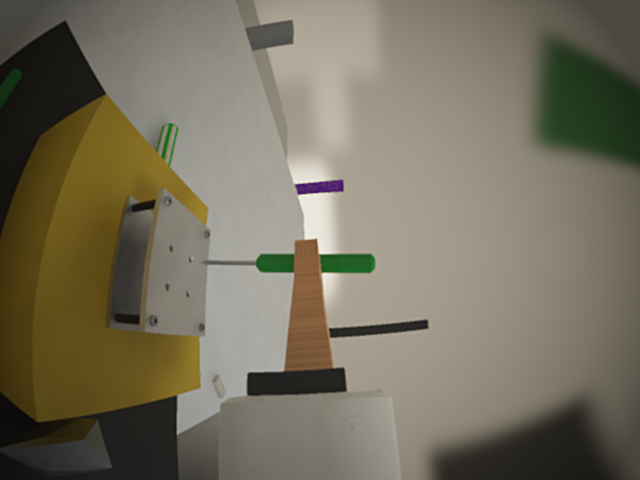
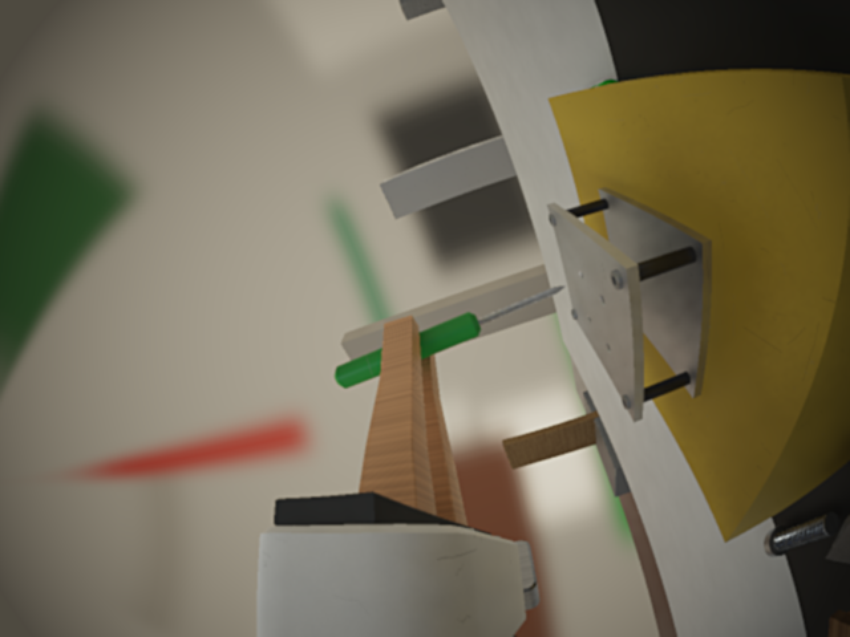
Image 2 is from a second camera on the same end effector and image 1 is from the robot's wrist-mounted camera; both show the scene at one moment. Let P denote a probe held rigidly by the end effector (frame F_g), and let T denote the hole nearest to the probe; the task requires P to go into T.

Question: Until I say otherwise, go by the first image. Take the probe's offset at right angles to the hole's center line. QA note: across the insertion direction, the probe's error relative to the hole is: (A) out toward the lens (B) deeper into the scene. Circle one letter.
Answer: A

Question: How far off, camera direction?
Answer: 1.7 mm too close to the camera.

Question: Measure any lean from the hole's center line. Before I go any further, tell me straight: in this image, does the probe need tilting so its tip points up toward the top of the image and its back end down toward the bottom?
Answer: No

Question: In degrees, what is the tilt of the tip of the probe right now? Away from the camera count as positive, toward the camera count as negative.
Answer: +3.3°

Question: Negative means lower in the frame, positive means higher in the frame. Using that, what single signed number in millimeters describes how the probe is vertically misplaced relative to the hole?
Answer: -1.9 mm

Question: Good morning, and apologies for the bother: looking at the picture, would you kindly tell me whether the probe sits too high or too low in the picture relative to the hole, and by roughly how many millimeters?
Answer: Too low, by 1.9 mm
